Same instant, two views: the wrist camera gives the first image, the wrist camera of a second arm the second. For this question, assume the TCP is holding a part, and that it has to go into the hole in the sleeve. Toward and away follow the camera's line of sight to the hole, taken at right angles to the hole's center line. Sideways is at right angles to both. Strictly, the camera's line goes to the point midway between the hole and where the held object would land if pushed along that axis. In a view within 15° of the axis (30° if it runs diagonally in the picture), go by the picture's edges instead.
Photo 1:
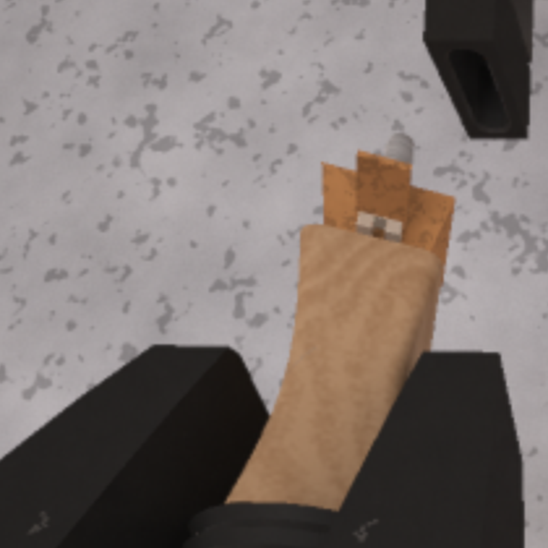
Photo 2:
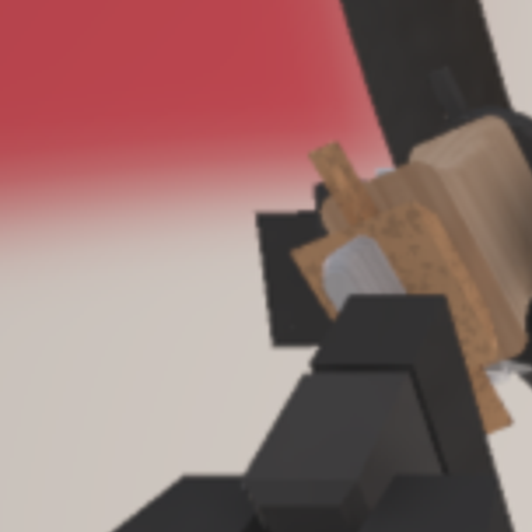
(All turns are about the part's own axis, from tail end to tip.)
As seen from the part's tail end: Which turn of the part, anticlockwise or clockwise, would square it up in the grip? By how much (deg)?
anticlockwise, 20°
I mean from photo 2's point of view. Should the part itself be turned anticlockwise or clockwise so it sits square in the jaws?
clockwise
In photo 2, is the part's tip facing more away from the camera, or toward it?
toward
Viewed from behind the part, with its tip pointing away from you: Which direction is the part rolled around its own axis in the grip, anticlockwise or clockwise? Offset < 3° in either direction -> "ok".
clockwise
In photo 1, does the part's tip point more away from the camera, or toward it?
away
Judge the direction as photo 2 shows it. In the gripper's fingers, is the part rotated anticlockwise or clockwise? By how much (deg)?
anticlockwise, 20°
